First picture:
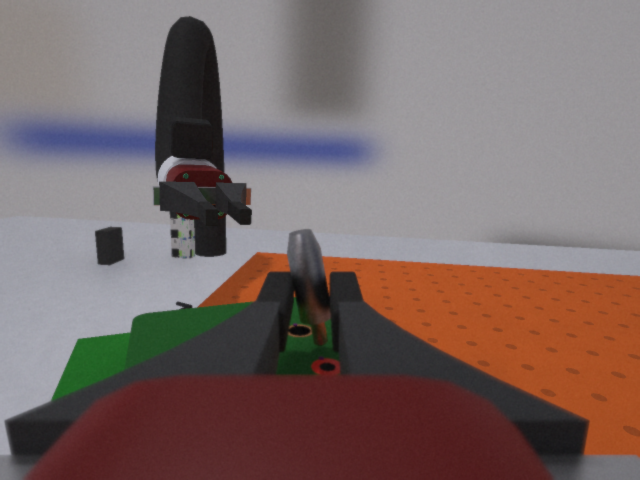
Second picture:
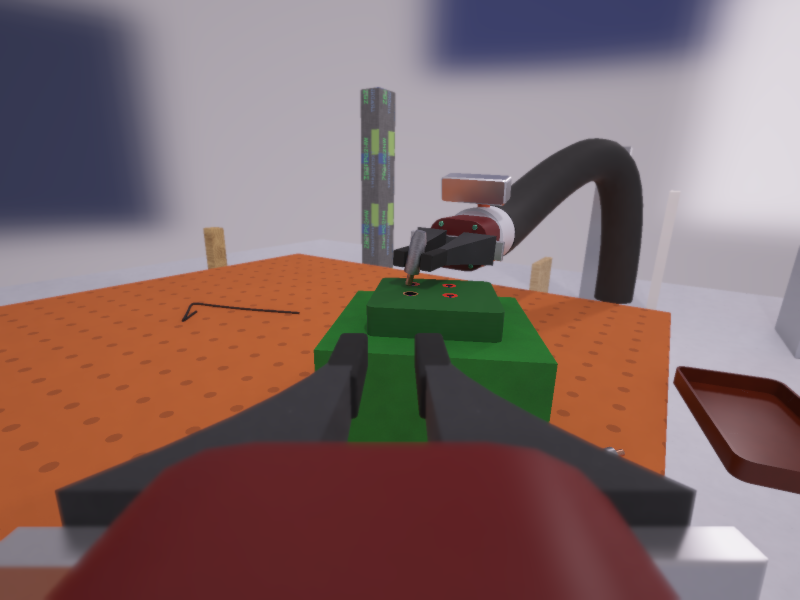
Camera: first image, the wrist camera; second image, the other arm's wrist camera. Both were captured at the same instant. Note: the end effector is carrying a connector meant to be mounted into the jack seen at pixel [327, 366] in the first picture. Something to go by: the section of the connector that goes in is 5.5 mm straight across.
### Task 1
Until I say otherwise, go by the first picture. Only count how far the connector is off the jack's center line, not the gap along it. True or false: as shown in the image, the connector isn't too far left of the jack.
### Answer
False
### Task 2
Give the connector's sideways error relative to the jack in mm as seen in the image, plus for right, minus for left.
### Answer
-2.6 mm
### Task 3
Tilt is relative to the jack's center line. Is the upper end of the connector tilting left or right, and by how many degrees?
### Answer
Left, 12 degrees
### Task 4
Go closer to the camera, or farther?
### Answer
Closer.
